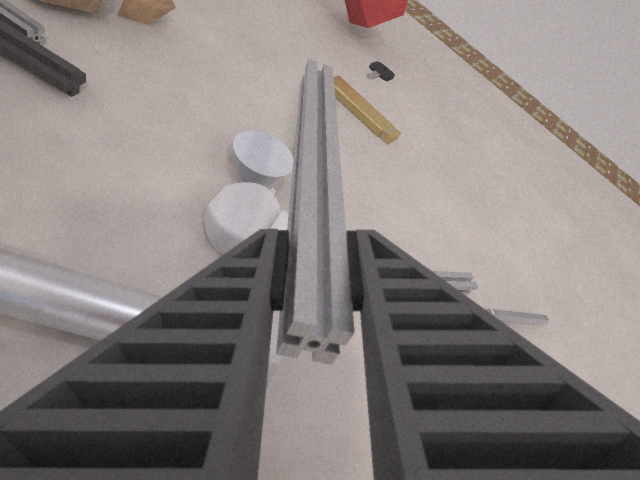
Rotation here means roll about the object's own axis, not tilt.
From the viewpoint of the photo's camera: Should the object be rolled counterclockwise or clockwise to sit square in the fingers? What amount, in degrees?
Counterclockwise, 19°
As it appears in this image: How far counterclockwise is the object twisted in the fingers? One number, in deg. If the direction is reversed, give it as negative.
-19
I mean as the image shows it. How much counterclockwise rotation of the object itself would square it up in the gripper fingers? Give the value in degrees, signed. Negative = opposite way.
+19
